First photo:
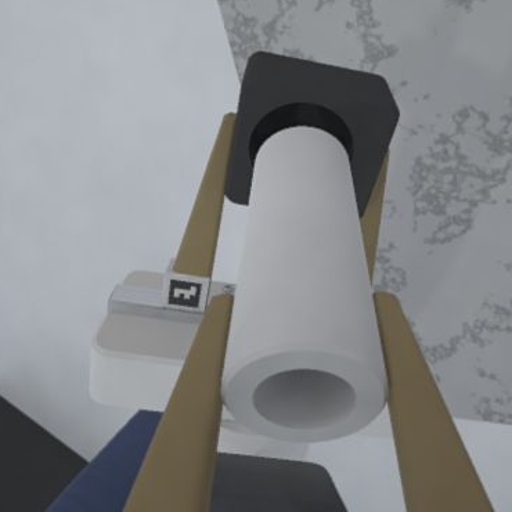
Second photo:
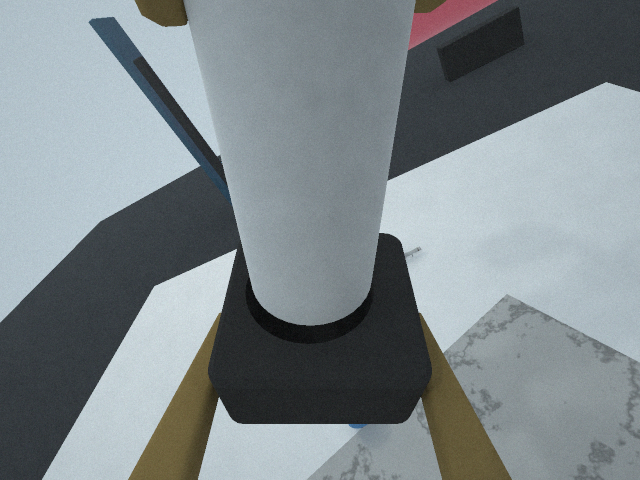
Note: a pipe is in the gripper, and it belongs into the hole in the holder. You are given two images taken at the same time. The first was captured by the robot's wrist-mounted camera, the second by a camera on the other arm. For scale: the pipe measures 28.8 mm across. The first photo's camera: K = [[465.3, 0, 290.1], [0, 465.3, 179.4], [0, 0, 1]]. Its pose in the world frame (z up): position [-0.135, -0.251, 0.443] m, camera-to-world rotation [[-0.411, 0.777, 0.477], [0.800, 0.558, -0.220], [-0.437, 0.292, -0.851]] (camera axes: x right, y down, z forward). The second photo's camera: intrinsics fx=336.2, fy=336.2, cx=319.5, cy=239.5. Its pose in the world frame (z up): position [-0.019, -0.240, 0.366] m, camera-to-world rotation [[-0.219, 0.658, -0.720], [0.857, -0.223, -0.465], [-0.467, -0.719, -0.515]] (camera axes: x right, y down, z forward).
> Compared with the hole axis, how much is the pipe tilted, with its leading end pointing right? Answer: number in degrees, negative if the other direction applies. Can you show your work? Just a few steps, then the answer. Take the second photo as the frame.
Leading end at [311, 273]
50 mm back along its center line: [302, 36]
If it were straight, that would be at [305, 37]
The difference has a component of 2.8 px left
At about 7.31 px/mm, that's 2.8 / 7.31 = 0.4 mm
Its tail end leans asin(0.4 / 50) = 0° that way
Answer: 0
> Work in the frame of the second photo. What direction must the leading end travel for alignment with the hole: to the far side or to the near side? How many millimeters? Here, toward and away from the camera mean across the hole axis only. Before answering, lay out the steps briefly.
The second photo: leading end at [311, 273], hole at [309, 285]
The first photo: leading end at [302, 169], hole at [301, 151]
Let g be the gap along the axis, d the offset away from the second photo's camera, and s the offset to the right in the second photo
s ≈ 0.5 mm
In the second photo it looks 2.9 mm out along the axis: 0.61 g + 0.79 d = 2.9
In the first photo it looks 5.5 mm out along the axis: 0.5 g - 0.85 d + 0.16 s = 5.5
Solving: g = 7.4 mm, d = -2.0 mm
Answer: 2.0 mm to the far side
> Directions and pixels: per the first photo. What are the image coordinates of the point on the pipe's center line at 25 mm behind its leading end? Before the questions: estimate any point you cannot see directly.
[302, 219]
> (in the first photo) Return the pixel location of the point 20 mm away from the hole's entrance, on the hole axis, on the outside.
[301, 186]
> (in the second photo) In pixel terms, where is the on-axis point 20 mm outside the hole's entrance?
[307, 228]
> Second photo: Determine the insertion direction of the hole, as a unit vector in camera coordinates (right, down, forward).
[0.00, 0.71, 0.70]
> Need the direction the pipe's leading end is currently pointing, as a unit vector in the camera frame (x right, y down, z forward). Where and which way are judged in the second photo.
[0.01, 0.72, 0.70]
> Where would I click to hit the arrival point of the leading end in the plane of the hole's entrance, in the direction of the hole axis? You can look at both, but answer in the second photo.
[312, 291]
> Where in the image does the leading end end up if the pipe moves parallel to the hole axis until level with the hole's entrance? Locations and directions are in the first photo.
[301, 156]
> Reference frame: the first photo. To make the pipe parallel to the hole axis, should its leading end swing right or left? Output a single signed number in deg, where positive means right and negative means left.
0
